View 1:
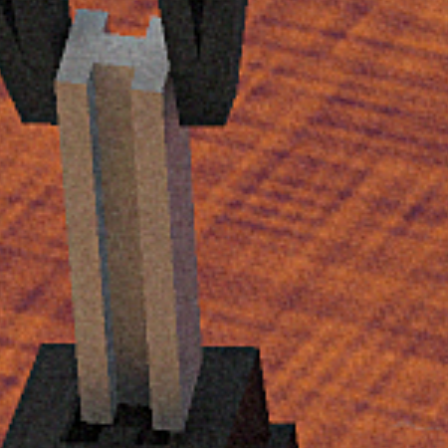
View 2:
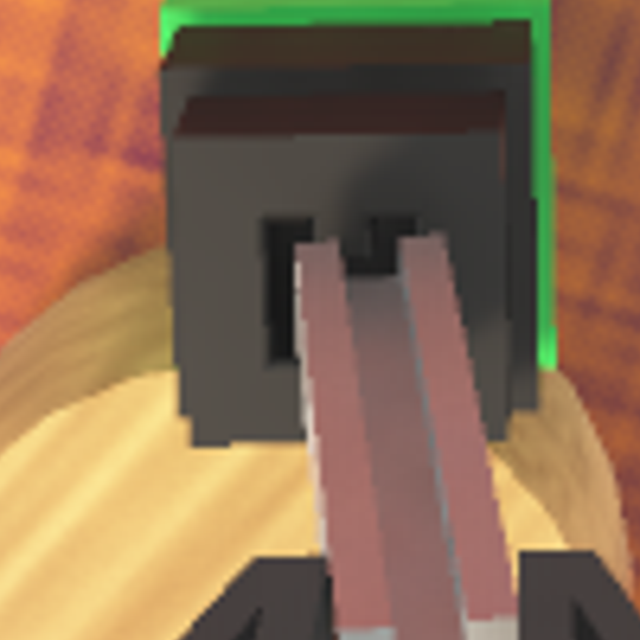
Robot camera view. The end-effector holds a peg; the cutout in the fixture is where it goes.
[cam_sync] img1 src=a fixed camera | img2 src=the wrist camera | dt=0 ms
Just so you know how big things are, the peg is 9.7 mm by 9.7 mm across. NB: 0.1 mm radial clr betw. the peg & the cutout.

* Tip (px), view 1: (142,390)
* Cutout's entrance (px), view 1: (126,410)
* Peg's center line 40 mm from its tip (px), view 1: (121,87)
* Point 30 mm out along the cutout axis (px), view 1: (85,151)
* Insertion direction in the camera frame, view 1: [0.05, 0.82, 0.57]
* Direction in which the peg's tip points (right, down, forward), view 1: [-0.05, 0.70, 0.71]
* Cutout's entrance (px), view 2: (343,291)
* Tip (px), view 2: (371,304)
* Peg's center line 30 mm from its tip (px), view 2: (409,551)
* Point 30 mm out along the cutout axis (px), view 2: (313,458)
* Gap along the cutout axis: 2.5 mm
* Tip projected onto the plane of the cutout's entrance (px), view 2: (372,292)
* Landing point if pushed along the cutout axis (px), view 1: (145,411)

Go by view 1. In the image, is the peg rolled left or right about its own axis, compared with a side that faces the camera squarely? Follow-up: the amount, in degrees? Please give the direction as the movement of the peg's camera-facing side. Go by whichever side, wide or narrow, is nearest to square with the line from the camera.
Left, 14 deg

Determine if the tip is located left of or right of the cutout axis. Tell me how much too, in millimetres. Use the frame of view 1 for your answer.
Right, 1.8 mm

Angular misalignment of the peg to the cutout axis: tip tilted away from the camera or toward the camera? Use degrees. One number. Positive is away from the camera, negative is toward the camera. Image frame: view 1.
11

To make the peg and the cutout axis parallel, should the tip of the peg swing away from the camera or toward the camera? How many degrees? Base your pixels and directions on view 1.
Toward, 11 deg

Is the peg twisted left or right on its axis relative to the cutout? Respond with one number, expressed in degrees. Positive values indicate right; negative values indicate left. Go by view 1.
0

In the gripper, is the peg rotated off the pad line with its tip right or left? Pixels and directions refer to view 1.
Left

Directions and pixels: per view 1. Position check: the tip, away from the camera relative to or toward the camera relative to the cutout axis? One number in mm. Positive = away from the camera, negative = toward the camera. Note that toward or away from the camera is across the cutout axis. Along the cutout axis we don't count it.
-0.7

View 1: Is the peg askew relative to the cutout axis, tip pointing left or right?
Left

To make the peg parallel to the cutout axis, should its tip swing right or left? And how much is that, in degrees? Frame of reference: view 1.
Right, 3 deg

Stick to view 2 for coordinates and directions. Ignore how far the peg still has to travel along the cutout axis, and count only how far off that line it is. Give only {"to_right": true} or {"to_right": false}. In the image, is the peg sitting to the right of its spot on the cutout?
{"to_right": true}

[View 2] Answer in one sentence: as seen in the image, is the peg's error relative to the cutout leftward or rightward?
Its error is rightward.
